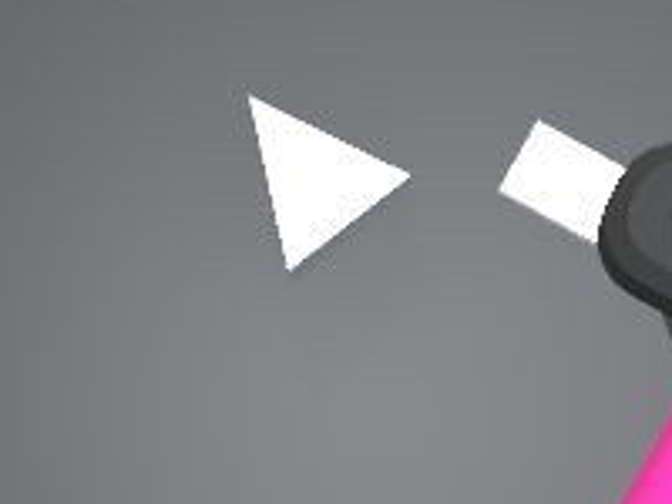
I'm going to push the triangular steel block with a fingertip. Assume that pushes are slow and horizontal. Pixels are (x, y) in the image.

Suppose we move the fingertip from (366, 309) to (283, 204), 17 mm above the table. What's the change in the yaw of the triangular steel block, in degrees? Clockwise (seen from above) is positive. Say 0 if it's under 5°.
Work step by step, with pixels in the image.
In the image, it goes mostly up.
The center of mass is at (317, 189).
The push's line passes left of the center of mass.
Pushing up, left of the center of mass, turns it clockwise.
Answer: 51
